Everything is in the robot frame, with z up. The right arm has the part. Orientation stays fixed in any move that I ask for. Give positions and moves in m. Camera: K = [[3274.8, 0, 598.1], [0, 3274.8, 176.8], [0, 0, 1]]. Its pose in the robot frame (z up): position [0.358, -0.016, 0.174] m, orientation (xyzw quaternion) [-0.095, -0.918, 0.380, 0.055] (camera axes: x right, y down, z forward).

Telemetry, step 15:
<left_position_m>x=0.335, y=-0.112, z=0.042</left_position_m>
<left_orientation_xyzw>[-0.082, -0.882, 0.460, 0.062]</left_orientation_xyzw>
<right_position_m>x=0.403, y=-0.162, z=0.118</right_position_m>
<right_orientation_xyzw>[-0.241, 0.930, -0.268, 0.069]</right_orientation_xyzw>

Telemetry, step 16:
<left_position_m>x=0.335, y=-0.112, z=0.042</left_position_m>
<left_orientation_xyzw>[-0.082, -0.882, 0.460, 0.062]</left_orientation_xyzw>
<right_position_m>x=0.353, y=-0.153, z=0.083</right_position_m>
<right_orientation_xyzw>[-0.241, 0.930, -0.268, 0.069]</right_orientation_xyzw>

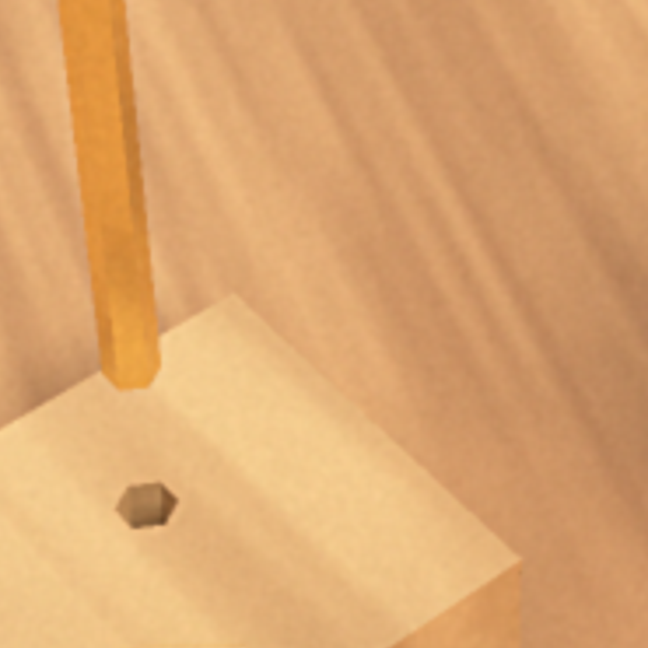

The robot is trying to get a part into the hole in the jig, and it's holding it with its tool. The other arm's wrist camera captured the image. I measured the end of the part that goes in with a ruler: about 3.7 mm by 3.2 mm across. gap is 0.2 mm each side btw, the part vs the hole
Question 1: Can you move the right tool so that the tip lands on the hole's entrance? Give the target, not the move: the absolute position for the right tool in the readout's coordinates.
x=0.353, y=-0.153, z=0.070

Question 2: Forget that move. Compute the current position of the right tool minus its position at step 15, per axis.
x=-0.050, y=0.009, z=-0.035

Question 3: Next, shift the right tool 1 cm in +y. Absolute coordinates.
x=0.353, y=-0.143, z=0.083
